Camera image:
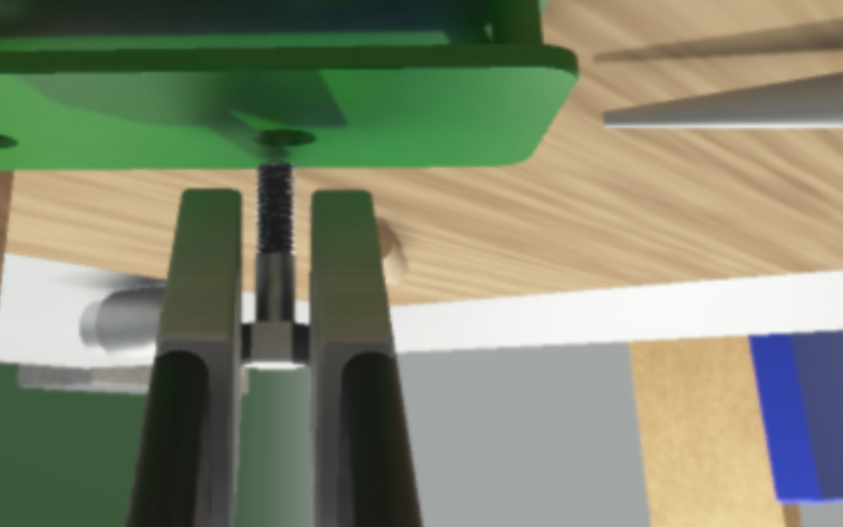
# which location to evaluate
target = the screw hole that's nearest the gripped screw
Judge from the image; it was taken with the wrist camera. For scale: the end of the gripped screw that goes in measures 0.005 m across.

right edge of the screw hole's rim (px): (309, 138)

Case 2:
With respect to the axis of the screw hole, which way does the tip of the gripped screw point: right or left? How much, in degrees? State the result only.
0.0°

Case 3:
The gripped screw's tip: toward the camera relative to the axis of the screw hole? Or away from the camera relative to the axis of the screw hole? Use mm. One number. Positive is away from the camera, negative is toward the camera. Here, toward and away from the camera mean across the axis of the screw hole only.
9

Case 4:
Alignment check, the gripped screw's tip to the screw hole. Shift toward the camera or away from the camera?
toward
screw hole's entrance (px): (283, 138)

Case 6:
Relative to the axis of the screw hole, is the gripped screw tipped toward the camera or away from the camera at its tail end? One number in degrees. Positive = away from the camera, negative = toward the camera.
0.0
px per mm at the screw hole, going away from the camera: 2.2
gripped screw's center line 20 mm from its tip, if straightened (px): (274, 340)
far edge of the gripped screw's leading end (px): (276, 170)
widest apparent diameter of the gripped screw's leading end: 39 px
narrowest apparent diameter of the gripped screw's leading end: 9 px
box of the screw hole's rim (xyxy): [257, 131, 309, 144]
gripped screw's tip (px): (276, 165)
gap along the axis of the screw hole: 1 mm
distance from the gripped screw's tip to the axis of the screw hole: 9 mm
